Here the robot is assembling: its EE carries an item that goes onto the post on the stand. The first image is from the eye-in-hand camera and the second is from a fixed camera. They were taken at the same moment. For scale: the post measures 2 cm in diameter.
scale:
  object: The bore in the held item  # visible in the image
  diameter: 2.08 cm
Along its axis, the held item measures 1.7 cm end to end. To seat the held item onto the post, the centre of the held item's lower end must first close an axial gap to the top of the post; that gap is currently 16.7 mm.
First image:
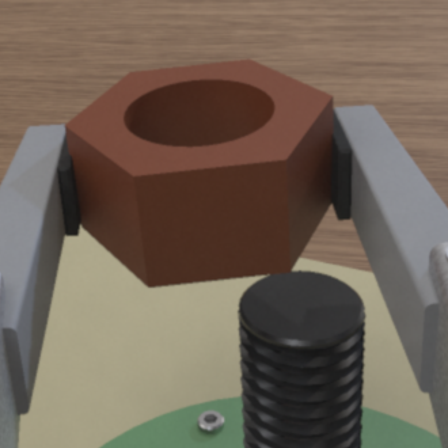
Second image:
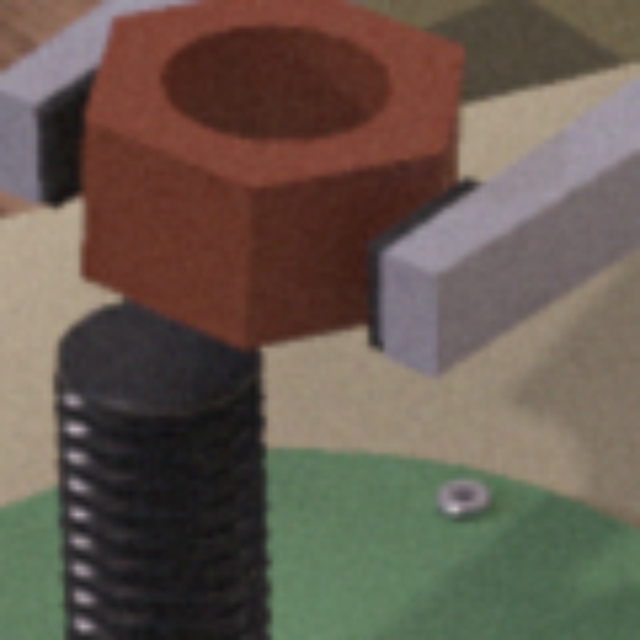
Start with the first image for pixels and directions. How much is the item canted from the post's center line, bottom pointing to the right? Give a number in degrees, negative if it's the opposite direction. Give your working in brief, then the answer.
Bottom at (207, 215)
10 mm back along its center line: (202, 155)
If it were straight, that would be at (204, 153)
The difference has a component of 1.8 px to the left
At about 7.1 px/mm, that's 1.8 / 7.1 = 0.3 mm
Its tail end leans asin(0.3 / 10) = 2° that way, so its bottom points to the right
=> 2
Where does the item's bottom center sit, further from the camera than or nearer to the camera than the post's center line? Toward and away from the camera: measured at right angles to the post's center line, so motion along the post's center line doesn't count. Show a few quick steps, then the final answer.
The first image: bottom at (207, 215), post at (301, 303)
The second image: bottom at (269, 244), post at (157, 349)
Let g be the gap along the axis, d the offset away from the first image's camera, and s the offset to the right in the first image
s ≈ -13.4 mm
In the first image it looks 12.3 mm out along the axis: 0.81 g + 0.58 d + 0.03 s = 12.3
In the second image it looks 9.2 mm out along the axis: 0.83 g - 0.39 d + 0.4 s = 9.2
Solving: g = 16.8 mm, d = -1.6 mm
=> Nearer
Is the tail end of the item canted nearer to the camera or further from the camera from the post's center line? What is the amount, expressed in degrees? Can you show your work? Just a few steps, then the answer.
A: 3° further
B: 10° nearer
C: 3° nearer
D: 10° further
If it were straight, the item would be seen about 60° from end-on
It's seen about 57° from end-on
Its tail end leans 60 - 57 = 3° nearer to the camera, so its bottom points further from the camera
=> C
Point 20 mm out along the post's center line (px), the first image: (300, 188)
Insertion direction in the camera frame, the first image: [0.07, 0.91, 0.40]
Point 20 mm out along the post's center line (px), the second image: (151, 167)
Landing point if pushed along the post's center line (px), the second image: (273, 397)
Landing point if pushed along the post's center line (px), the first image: (213, 310)
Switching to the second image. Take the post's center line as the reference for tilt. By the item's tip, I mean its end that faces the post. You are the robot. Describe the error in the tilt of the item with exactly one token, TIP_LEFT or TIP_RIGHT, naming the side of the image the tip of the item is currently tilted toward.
TIP_LEFT
